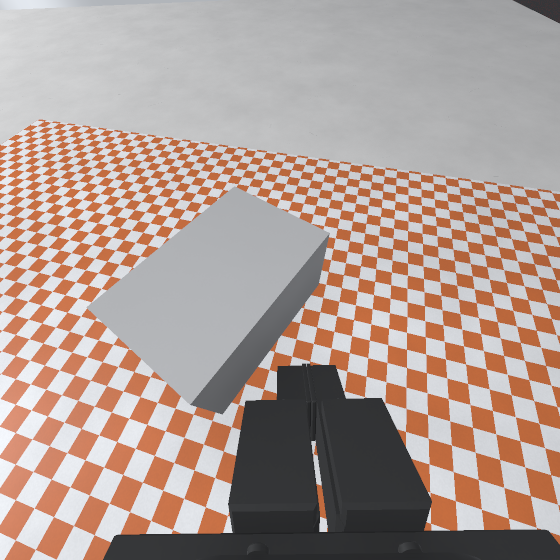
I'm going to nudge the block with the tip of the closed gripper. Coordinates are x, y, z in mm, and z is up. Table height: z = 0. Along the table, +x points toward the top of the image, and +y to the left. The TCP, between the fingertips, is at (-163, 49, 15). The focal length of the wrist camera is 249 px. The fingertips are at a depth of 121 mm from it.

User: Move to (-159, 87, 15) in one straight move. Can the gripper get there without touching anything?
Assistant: No

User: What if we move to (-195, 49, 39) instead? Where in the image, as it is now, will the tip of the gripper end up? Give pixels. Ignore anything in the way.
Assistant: (315, 468)

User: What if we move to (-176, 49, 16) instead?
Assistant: (309, 411)
